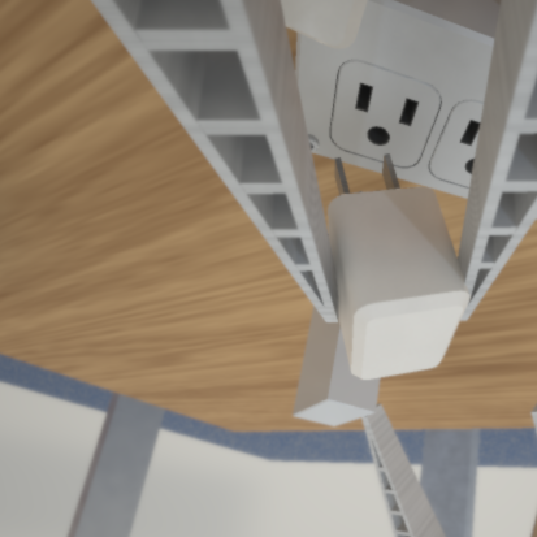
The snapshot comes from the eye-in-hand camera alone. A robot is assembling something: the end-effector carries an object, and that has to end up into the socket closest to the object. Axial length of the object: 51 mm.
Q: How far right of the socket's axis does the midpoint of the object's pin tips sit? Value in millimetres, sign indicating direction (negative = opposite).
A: -3.1
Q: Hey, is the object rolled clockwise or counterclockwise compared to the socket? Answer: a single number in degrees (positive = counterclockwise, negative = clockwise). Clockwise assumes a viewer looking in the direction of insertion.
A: +7
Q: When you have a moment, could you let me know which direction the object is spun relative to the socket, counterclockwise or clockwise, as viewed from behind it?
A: Counterclockwise
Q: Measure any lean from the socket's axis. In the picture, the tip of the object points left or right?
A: left
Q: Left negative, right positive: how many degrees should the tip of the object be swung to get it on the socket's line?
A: 20°
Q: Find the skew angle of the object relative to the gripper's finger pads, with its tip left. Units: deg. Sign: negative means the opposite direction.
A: +13
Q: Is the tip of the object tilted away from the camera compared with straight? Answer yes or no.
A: yes
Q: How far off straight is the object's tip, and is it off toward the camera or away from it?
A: 6°, away from the camera
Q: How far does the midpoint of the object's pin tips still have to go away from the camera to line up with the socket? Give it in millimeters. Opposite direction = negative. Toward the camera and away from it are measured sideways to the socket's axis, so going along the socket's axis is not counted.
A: +0.5
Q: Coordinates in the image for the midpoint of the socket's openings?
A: (382, 120)
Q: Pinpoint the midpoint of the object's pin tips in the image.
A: (361, 180)
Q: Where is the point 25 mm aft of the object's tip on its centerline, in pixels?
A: (382, 256)
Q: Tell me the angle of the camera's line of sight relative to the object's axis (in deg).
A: 46
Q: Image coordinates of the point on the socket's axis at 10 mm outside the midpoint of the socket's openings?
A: (378, 147)
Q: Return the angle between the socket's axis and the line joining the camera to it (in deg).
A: 43
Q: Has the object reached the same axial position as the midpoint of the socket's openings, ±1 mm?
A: No
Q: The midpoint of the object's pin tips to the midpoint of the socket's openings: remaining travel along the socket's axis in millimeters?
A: 22.4 mm
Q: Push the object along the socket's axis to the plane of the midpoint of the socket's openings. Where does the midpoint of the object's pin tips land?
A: (372, 116)
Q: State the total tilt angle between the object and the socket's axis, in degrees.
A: 21
